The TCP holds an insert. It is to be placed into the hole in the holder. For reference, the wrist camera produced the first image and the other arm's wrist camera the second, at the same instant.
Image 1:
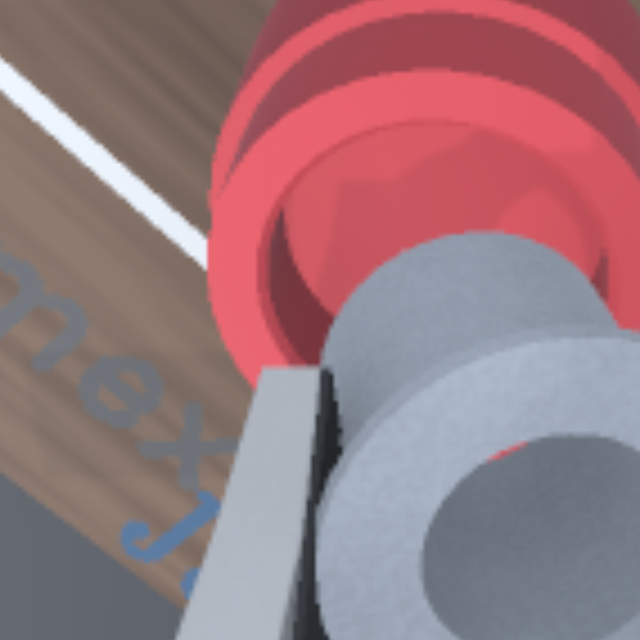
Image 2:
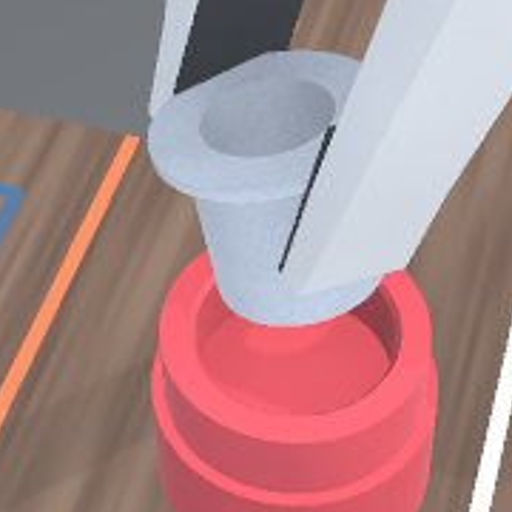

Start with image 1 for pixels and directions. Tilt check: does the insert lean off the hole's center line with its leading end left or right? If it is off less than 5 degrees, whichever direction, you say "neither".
left
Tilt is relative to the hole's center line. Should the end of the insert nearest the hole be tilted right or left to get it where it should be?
right
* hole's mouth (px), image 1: (437, 287)
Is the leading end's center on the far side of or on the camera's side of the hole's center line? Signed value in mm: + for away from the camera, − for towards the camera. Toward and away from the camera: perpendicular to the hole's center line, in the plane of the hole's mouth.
3
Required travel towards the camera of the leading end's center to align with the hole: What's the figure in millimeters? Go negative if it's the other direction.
3
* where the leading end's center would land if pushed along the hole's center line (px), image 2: (301, 305)
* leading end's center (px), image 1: (468, 369)
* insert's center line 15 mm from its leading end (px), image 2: (284, 191)
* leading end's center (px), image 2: (301, 268)
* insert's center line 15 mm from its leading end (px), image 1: (508, 455)
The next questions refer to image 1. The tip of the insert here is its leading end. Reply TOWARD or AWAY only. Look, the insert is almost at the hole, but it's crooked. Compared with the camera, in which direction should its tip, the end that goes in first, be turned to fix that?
TOWARD
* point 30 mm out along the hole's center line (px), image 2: (296, 199)
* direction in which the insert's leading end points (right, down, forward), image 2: [0.21, 0.83, 0.52]
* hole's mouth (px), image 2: (294, 327)
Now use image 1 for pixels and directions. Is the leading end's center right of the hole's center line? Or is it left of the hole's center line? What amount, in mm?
3 mm right
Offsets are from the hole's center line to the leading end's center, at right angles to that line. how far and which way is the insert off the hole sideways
3 mm right
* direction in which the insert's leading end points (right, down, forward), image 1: [-0.25, -0.49, 0.83]
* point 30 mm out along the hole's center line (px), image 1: (416, 477)
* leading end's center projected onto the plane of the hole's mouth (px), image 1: (472, 316)
